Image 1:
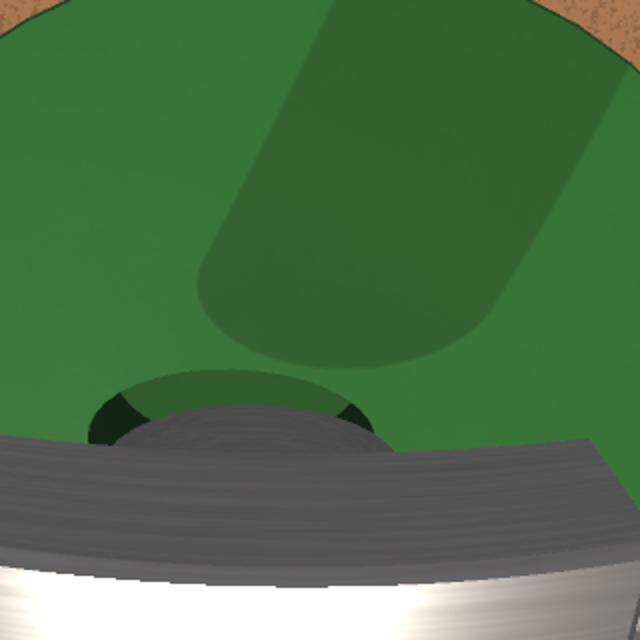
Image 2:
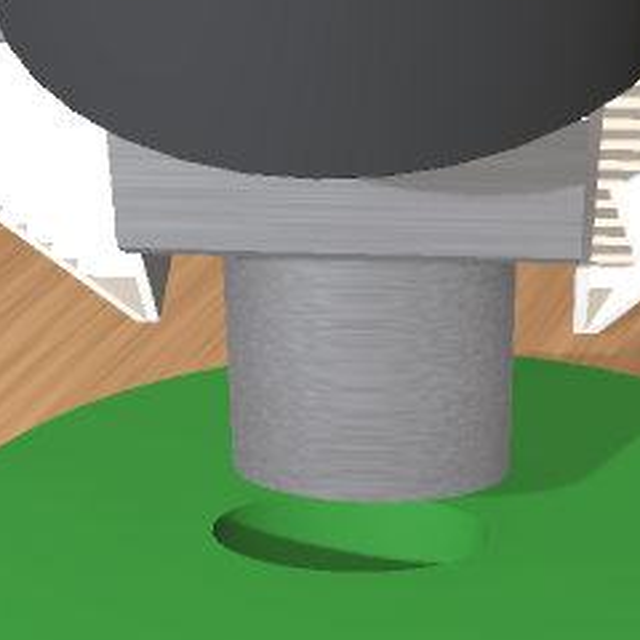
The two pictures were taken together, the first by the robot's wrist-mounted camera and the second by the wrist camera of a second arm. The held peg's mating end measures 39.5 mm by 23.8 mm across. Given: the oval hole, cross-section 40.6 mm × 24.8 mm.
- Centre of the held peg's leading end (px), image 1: (252, 482)
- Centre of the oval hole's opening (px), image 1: (231, 446)
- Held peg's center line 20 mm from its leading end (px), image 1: (249, 570)
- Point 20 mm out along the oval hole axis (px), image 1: (225, 521)
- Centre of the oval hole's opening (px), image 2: (349, 531)
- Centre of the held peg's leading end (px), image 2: (370, 464)
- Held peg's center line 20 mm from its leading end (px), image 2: (369, 331)
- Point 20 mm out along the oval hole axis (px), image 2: (347, 403)
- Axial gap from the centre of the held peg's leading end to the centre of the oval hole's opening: 10.6 mm
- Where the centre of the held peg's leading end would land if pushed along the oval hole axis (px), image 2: (370, 530)
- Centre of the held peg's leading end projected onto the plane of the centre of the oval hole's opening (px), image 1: (253, 445)
